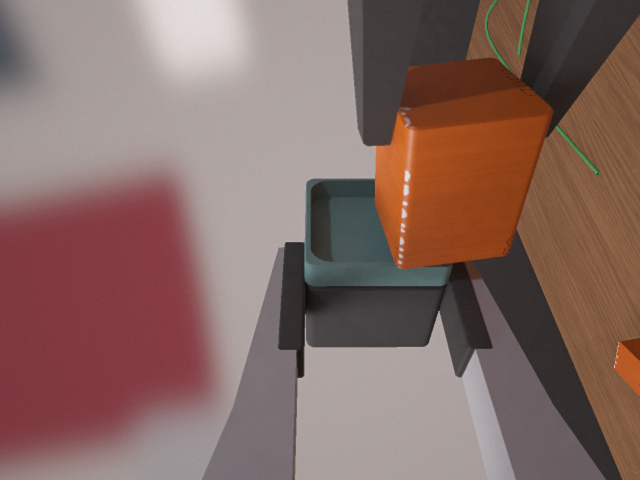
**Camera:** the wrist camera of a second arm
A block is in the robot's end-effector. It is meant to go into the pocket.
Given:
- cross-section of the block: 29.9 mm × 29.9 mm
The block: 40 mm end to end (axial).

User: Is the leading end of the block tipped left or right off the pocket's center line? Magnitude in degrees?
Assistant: 4 degrees right
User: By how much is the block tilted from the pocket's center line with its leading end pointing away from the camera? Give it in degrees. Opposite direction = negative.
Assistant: 1
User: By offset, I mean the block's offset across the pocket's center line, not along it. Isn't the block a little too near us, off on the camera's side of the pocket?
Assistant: Yes
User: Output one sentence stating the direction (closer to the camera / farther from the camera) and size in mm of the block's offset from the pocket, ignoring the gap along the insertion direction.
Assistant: The block is 3 mm closer to the camera.
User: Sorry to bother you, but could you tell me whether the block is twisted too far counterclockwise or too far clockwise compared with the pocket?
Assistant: Counterclockwise
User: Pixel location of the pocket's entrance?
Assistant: [373, 217]
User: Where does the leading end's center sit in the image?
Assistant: [436, 226]
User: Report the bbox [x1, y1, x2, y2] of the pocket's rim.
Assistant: [310, 180, 449, 261]
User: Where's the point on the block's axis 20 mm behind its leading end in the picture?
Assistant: [445, 165]
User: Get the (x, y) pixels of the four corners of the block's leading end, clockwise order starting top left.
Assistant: [375, 201], [468, 189], [509, 255], [398, 269]
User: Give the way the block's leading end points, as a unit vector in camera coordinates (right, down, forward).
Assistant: [0.07, 0.73, 0.68]
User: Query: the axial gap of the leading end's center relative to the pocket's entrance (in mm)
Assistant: 3
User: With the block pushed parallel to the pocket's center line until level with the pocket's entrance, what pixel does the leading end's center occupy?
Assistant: [434, 234]
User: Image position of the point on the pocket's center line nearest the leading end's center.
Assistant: [374, 208]
